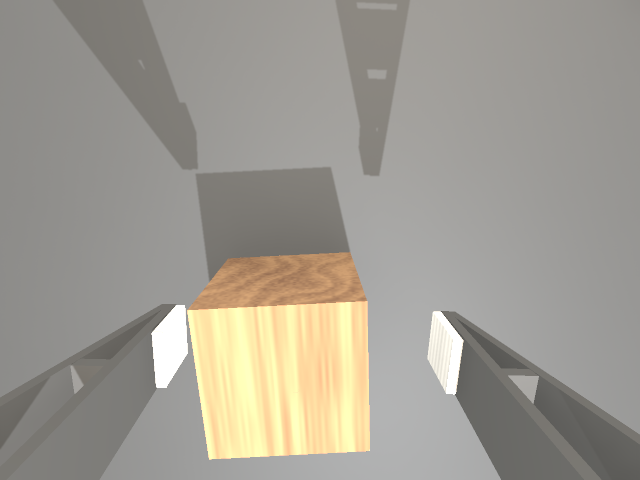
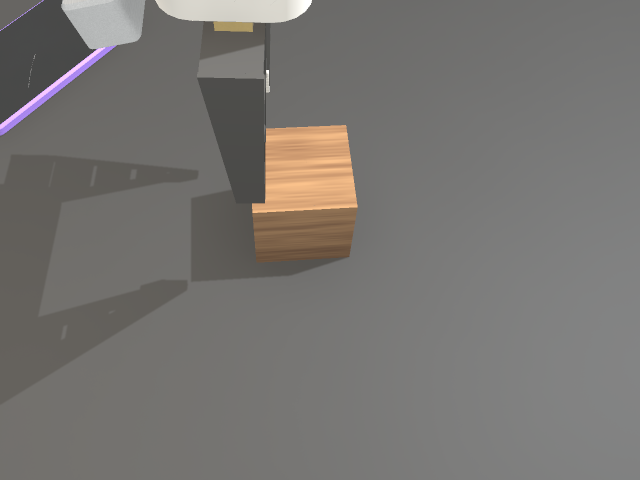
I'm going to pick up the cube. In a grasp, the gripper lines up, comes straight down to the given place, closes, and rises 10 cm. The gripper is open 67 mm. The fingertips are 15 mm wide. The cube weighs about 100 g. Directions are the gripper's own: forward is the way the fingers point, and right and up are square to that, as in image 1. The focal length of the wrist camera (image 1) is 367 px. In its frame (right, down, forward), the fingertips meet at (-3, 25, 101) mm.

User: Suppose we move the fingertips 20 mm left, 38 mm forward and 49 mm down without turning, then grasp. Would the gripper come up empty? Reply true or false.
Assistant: true

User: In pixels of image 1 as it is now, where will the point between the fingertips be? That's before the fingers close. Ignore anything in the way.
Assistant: (259, 394)

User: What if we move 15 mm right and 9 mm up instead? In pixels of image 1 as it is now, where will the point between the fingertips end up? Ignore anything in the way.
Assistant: (365, 302)

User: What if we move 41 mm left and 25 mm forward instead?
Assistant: (189, 293)

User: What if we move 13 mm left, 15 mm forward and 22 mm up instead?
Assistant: (267, 238)

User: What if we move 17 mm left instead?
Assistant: (246, 330)

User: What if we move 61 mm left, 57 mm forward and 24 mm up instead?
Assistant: (162, 207)

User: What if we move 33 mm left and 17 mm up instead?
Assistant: (185, 269)
